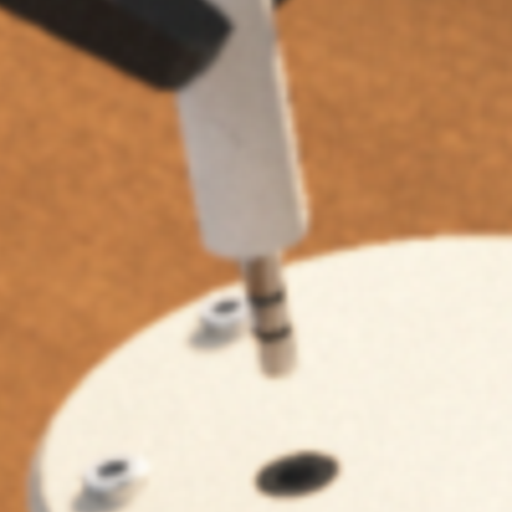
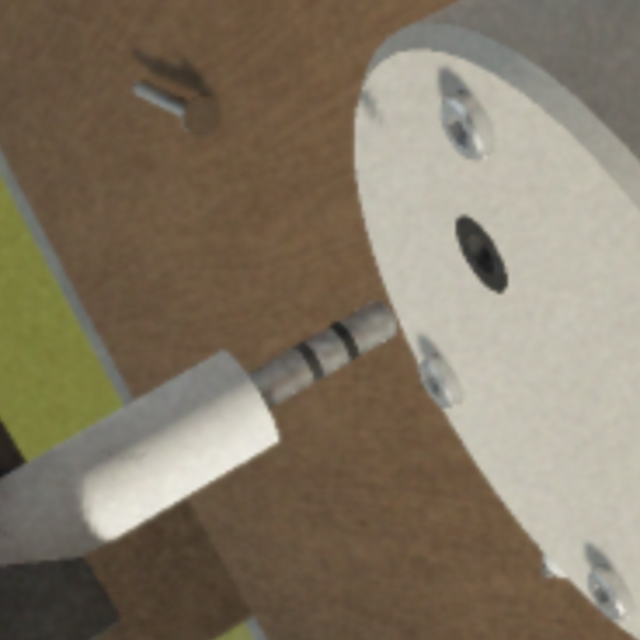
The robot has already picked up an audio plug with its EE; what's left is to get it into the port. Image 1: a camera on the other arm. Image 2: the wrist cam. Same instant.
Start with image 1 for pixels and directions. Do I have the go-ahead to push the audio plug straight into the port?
Yes. It's lined up and straight, so slide it straight in.
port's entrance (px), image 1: (297, 475)
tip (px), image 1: (280, 372)
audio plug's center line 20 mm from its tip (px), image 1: (244, 169)
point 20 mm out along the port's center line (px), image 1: (255, 277)
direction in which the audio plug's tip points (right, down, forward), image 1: [0.04, 0.85, 0.53]
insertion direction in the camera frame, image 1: [0.07, 0.85, 0.52]
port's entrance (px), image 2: (481, 254)
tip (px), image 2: (388, 314)
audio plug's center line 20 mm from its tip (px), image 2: (187, 432)
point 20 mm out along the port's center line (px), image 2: (287, 364)
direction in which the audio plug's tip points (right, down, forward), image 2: [0.83, -0.48, 0.29]
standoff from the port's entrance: 10.2 mm
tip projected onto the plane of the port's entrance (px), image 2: (485, 259)
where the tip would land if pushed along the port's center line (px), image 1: (301, 471)
